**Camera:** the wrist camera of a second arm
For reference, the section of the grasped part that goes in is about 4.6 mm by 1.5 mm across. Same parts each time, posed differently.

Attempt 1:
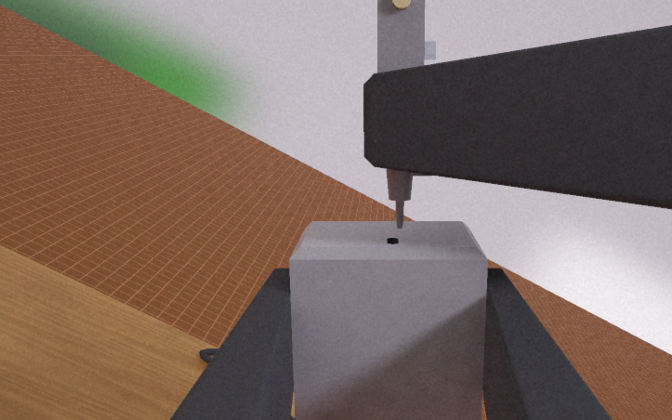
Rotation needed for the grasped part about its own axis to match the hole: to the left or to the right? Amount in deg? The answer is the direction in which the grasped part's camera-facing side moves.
0°
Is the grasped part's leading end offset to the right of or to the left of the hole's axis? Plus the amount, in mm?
1.2 mm right
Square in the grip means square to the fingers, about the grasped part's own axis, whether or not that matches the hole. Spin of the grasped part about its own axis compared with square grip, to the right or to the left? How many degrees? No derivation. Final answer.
0°
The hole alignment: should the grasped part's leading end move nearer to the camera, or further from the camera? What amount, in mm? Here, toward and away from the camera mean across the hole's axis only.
0.4 mm further
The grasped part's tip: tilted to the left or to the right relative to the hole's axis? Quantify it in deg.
0°
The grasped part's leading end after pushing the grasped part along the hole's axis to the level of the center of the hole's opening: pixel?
(399, 241)

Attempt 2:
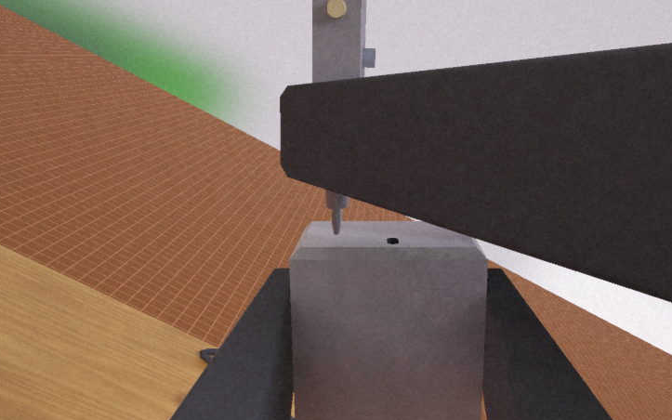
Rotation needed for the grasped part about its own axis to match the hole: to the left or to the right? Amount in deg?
3° right
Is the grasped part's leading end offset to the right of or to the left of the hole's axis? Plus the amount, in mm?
10.2 mm left
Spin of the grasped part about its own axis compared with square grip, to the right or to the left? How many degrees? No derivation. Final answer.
19° right
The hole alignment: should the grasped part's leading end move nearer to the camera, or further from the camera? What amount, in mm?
0.6 mm nearer
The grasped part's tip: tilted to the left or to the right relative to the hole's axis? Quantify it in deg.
2° left
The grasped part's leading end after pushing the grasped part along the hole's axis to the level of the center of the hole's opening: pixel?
(336, 240)

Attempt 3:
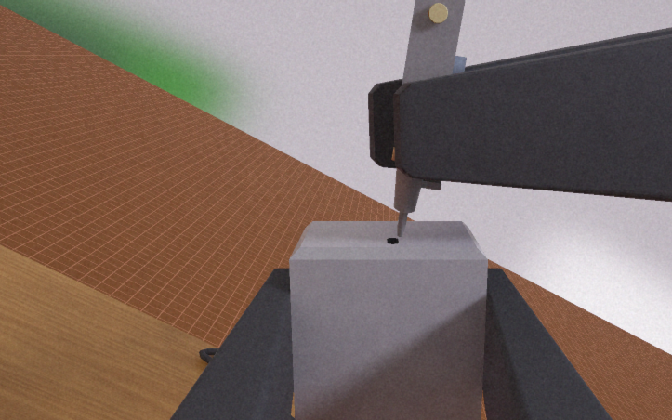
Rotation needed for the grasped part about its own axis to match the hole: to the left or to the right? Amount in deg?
2° right
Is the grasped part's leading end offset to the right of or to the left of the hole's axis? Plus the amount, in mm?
1.3 mm right
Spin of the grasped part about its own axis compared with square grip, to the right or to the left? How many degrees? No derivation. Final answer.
18° left
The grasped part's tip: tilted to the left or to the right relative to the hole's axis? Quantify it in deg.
9° left
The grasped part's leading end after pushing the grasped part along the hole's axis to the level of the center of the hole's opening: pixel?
(399, 240)

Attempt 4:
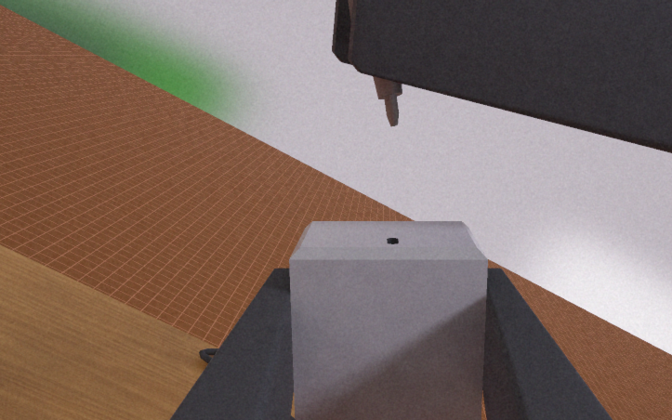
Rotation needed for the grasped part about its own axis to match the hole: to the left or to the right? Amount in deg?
13° left
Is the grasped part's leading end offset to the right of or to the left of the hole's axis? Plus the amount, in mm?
0.2 mm right
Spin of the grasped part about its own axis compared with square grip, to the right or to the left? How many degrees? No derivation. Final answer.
2° right
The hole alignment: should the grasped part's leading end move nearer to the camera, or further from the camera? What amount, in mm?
1.5 mm nearer
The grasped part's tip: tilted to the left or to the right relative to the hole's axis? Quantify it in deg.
8° right
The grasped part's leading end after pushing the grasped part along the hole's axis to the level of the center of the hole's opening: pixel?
(393, 239)

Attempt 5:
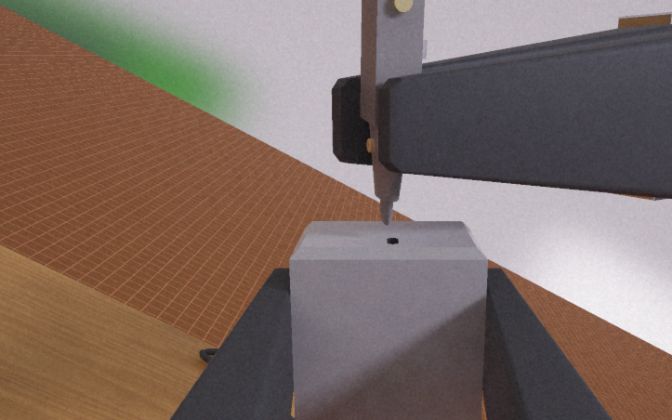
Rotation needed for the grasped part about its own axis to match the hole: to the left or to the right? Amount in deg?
15° left
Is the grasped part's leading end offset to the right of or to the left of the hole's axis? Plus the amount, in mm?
1.3 mm left
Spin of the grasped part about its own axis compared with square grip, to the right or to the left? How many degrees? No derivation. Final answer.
18° left
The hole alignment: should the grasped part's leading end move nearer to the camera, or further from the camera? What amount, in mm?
2.2 mm nearer
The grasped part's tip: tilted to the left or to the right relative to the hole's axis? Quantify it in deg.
1° left
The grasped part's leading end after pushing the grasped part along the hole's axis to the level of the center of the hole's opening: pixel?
(385, 238)

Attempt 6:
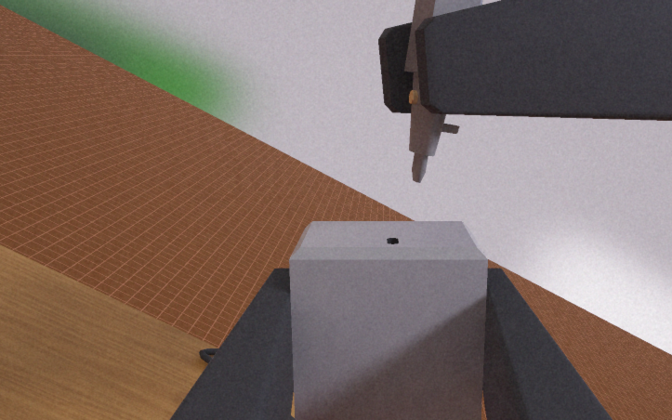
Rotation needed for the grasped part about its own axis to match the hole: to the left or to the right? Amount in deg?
16° left
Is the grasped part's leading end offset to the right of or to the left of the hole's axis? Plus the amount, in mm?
4.2 mm right
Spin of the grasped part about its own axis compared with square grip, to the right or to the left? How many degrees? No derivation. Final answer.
6° left
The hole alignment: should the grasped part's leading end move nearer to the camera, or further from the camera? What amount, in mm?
1.3 mm nearer
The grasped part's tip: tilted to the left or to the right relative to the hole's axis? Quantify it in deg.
9° left
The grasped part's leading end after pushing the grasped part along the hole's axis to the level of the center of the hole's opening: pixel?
(415, 239)

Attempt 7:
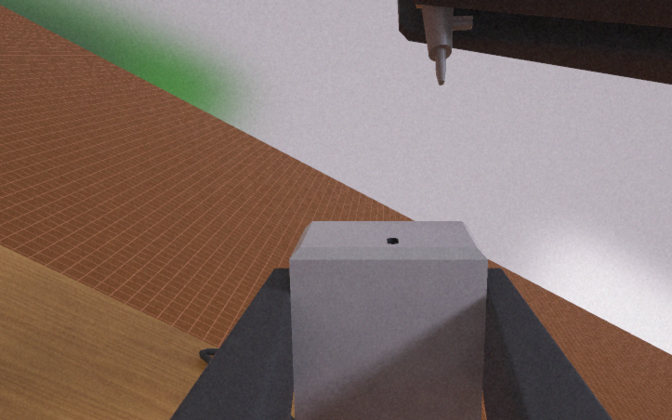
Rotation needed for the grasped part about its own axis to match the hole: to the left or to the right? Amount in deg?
1° left
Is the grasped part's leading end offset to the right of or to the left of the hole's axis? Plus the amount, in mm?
8.3 mm right
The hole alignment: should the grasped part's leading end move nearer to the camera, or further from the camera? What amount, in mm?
0.5 mm nearer
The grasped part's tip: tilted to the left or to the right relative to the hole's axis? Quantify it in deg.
4° right
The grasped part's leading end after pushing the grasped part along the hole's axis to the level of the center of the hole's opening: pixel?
(438, 240)

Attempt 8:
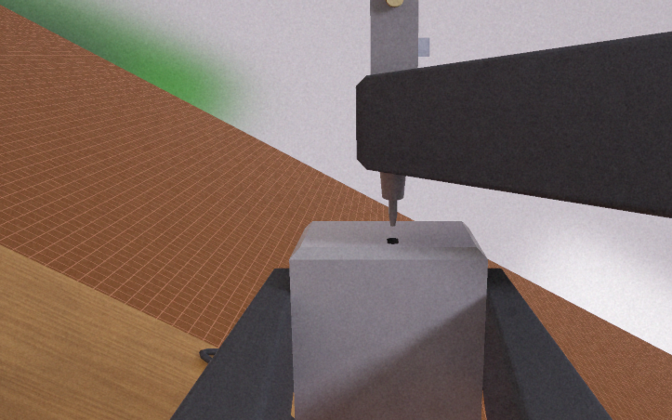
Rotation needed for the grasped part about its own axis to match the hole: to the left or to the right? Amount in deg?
0°
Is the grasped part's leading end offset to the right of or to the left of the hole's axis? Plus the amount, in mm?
0.0 mm
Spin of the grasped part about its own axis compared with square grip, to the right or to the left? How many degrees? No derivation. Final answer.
0°
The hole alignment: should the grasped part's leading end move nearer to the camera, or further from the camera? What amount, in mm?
0.0 mm
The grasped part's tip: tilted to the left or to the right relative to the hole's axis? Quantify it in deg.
0°
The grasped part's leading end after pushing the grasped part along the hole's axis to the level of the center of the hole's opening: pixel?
(392, 240)
